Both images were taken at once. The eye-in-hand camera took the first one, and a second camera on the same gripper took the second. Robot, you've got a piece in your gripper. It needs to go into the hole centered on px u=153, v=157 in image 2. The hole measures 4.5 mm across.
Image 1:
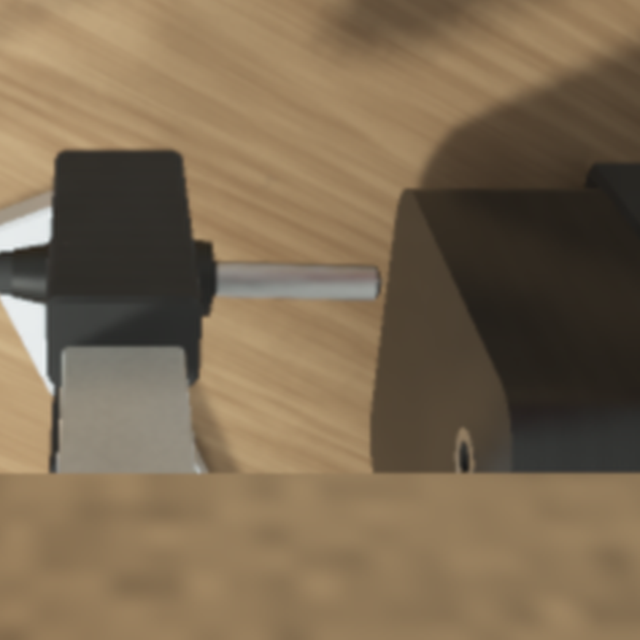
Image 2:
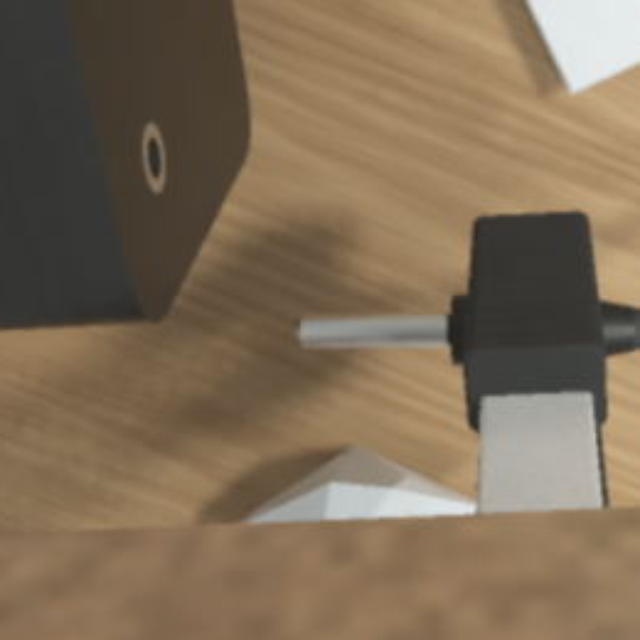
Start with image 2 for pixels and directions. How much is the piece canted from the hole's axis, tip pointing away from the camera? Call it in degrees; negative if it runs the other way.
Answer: -0.2
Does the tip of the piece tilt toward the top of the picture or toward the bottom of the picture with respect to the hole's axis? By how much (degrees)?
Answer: up, 2.4 degrees
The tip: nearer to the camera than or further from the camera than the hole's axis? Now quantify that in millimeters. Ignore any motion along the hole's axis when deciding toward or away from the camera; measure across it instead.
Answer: further, 11 mm
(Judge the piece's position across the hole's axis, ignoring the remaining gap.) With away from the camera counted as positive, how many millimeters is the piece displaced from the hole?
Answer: 11 mm
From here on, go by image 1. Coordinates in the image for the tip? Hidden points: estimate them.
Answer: (378, 283)
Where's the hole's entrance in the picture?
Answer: (464, 460)
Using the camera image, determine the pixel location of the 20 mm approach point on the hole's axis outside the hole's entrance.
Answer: (289, 460)
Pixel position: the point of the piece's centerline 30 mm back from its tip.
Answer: (96, 275)
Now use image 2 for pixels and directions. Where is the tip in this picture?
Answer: (298, 330)
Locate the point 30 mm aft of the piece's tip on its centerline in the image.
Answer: (555, 329)
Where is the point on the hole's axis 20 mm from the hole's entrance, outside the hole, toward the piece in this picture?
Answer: (340, 148)
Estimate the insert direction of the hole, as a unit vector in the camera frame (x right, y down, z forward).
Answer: [-1.00, 0.05, 0.03]
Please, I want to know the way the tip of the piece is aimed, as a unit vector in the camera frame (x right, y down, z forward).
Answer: [-1.00, 0.01, 0.02]
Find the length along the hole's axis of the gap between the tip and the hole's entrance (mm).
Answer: 12 mm
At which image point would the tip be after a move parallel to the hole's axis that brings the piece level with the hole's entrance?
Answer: (196, 335)
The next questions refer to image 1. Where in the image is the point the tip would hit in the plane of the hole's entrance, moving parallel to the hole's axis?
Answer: (491, 283)
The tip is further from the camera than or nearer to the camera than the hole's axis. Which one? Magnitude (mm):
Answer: nearer, 11 mm
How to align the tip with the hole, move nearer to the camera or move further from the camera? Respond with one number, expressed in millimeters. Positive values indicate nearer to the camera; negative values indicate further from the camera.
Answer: -11
